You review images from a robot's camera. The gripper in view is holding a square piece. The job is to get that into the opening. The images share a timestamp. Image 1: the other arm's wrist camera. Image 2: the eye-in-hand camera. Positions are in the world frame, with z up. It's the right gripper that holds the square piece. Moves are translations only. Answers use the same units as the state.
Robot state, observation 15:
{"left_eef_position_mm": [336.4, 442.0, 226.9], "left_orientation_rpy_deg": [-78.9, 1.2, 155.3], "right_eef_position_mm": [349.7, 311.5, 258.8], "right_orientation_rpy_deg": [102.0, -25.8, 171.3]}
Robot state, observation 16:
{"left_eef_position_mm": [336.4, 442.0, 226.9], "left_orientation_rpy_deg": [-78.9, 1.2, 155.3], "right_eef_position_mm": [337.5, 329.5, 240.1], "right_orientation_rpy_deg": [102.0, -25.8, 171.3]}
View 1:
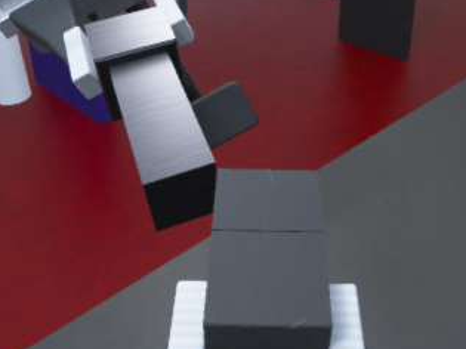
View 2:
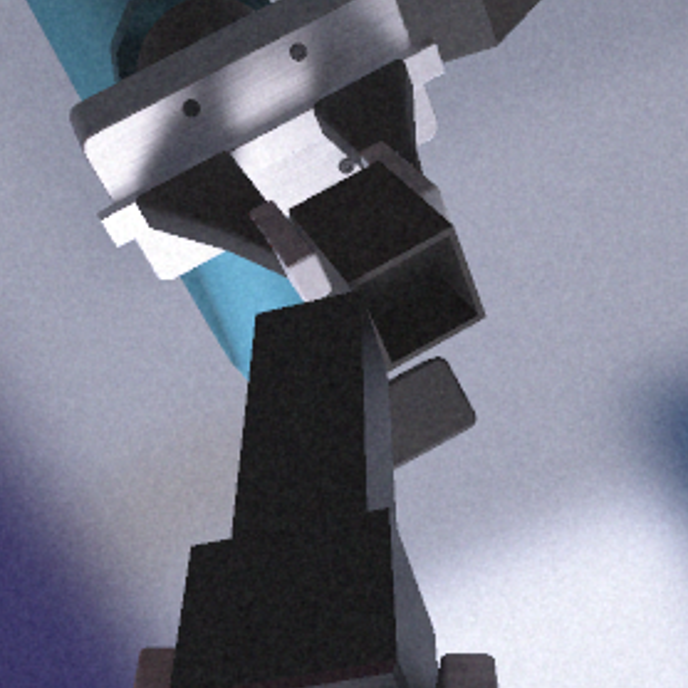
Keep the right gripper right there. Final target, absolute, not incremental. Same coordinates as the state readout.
[337.5, 329.5, 240.1]
